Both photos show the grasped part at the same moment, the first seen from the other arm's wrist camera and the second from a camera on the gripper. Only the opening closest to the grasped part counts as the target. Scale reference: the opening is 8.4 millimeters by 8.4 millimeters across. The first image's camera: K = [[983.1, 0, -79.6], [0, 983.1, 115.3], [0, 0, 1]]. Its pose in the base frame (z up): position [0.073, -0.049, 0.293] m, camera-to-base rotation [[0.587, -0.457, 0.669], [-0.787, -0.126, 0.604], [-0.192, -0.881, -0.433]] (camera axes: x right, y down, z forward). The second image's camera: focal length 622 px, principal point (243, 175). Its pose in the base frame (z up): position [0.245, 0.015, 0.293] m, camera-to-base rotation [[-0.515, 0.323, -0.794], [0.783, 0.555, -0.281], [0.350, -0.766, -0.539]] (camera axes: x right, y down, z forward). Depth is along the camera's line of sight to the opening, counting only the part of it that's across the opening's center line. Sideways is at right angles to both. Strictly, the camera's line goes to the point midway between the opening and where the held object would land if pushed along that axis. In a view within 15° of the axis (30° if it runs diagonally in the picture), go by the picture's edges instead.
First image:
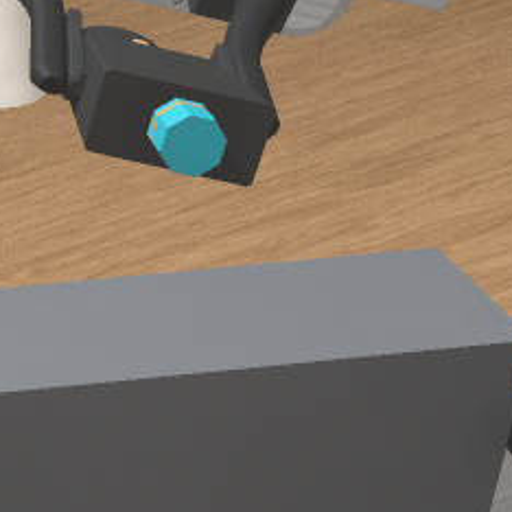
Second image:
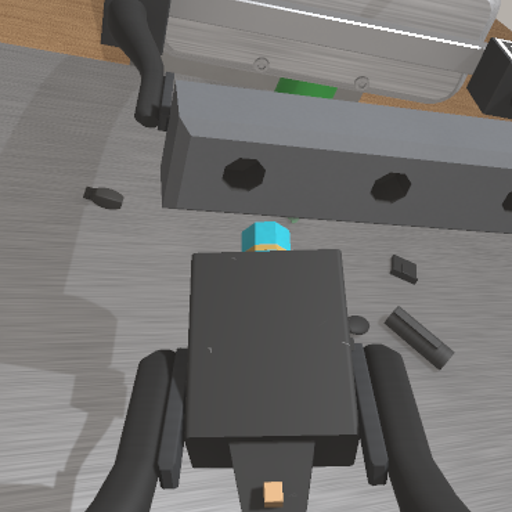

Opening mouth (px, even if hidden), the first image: (259, 341)
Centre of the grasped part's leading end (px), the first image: (193, 146)
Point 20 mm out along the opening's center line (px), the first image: (190, 233)
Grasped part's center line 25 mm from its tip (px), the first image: (151, 92)
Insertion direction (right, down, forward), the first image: [0.09, 0.41, -0.91]
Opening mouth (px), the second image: (243, 175)
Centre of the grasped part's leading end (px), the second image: (265, 236)
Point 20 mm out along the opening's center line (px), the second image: (259, 246)
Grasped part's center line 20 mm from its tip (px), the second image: (269, 351)
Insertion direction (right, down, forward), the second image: [-0.14, -0.62, 0.77]
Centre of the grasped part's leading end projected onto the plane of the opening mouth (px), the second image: (243, 141)
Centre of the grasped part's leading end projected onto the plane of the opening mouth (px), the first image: (287, 268)
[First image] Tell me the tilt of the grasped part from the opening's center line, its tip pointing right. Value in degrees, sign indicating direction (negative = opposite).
0
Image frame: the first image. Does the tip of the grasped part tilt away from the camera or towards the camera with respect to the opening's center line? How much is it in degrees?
11° towards
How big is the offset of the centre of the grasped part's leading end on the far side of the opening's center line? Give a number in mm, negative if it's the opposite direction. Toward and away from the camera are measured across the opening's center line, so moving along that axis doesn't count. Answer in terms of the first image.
-6
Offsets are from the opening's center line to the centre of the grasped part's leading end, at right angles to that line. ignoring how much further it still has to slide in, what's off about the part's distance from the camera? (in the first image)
it's too close
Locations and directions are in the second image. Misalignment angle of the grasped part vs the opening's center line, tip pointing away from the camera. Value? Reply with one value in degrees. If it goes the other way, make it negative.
-6
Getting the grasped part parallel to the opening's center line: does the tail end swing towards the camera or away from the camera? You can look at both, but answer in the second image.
Towards
